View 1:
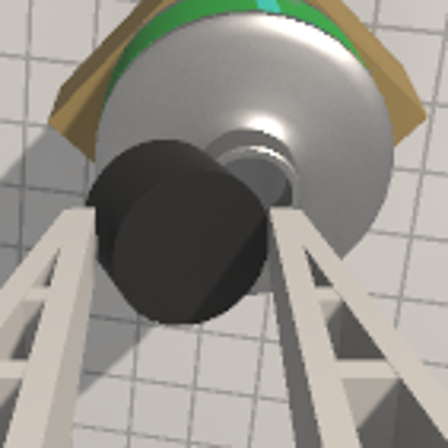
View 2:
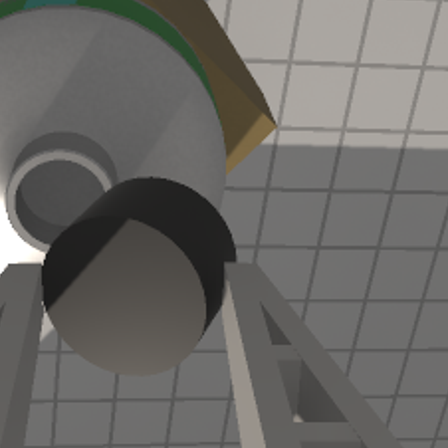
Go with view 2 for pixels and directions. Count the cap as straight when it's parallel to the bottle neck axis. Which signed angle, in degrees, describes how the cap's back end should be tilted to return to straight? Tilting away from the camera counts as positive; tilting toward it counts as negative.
-3°
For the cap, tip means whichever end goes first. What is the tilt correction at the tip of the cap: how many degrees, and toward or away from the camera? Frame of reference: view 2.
3° away from the camera
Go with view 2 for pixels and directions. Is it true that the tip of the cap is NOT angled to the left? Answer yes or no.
yes
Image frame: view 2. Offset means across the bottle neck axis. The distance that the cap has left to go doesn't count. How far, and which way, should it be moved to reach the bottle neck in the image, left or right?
15 mm left
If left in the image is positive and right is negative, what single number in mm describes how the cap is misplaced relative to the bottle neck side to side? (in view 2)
-15 mm
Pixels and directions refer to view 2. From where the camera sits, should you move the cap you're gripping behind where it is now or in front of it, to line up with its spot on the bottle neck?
In front
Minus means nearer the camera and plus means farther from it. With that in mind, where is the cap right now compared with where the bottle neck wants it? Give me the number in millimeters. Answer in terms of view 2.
+2 mm
